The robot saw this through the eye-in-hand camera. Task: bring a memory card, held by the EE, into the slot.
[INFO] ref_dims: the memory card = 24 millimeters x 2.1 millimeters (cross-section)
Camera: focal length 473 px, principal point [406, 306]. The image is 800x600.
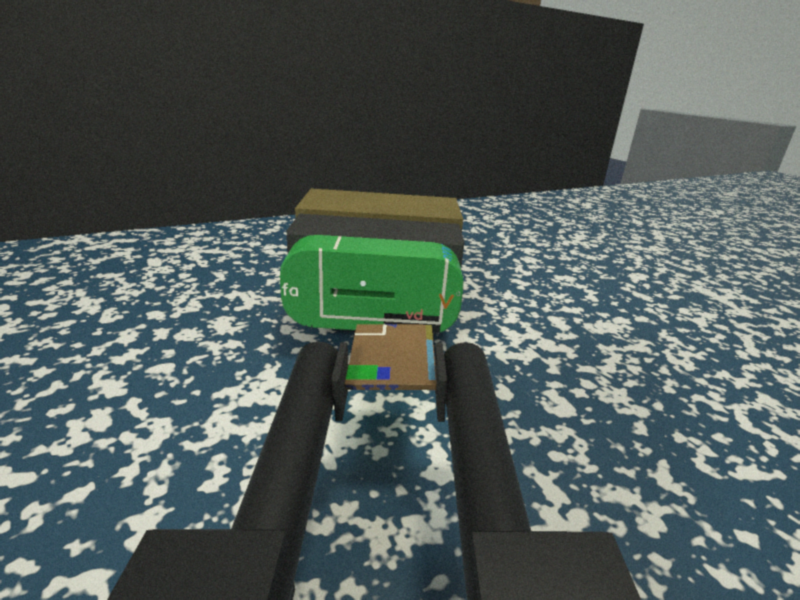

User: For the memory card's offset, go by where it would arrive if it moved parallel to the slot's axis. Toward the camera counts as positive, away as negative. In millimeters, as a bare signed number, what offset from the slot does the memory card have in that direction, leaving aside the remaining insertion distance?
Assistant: 4.9

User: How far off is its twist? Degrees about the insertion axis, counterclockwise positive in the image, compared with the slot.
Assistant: +3.7

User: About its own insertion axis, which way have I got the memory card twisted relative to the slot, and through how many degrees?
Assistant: Counterclockwise, through 3.7 degrees.

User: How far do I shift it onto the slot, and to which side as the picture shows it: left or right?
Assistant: 12.4 mm to the left

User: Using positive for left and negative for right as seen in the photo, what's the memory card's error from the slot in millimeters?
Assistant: -12.4 mm
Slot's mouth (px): [362, 293]
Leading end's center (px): [394, 327]
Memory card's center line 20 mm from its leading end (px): [392, 361]
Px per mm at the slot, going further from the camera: 2.3
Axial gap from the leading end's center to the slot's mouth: 31.3 mm
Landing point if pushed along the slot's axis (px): [396, 286]
